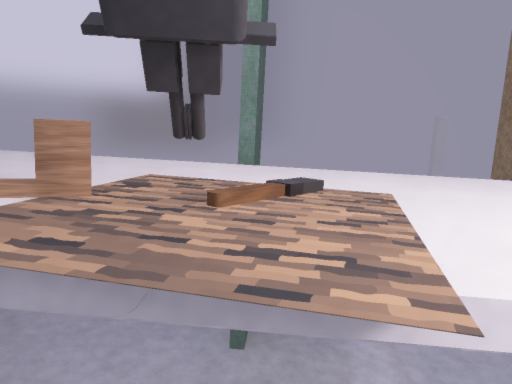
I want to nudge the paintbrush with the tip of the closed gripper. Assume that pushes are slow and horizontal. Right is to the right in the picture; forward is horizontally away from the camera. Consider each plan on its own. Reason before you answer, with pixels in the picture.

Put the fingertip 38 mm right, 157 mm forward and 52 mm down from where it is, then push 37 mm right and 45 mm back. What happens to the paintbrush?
Center of mass: (275, 189)
Path: (246, 182) to (283, 190)
Looking along the push, its line passes 8 mm right of the center of mass.
Pushing on the right turns it counterclockwise.
Answer: It slides, and turns counterclockwise by about 20° (seen from above).

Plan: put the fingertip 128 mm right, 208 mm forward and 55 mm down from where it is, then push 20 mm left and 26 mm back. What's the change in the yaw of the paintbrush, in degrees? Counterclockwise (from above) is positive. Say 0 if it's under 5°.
Center of mass: (275, 189)
Path: (321, 183) to (307, 185)
Looking along the push, its line passes 1 mm left of the center of mass.
That leaves almost no lever to turn it.
Answer: 0

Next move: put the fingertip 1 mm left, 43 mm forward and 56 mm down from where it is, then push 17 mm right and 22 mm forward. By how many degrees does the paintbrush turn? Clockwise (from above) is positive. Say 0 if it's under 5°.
Center of mass: (275, 189)
Path: (195, 203) to (219, 199)
The line of the push goes through the center of mass.
That leaves almost no lever to turn it.
Answer: 0
